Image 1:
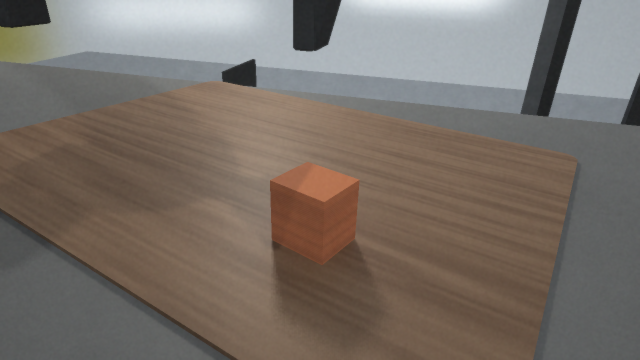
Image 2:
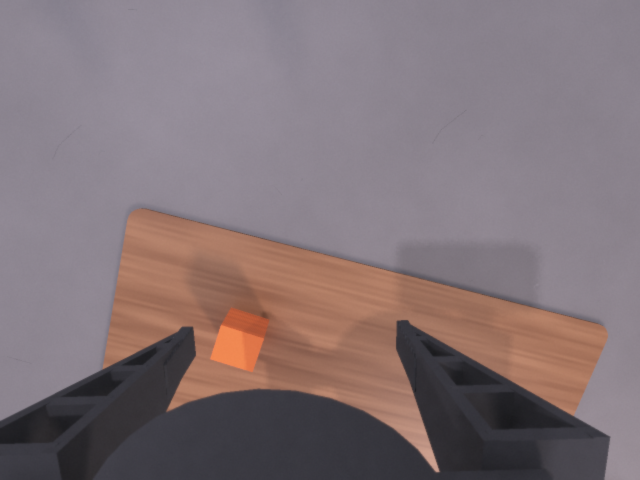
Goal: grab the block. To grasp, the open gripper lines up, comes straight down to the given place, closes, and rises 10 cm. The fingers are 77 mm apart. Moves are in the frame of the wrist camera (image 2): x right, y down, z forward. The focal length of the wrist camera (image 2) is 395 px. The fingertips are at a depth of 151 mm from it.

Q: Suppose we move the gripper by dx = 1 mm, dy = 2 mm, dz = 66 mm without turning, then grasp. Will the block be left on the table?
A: Yes.

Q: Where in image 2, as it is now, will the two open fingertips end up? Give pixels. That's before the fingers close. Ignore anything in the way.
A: [234, 313] and [373, 309]

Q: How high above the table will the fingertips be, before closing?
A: 8 mm

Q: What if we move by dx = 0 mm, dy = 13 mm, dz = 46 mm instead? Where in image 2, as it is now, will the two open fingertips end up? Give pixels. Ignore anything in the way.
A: [224, 344] and [378, 340]

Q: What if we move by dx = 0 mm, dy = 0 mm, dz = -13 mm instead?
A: [183, 350] and [403, 344]

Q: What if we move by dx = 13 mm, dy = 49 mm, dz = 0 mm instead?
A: [228, 467] and [428, 461]
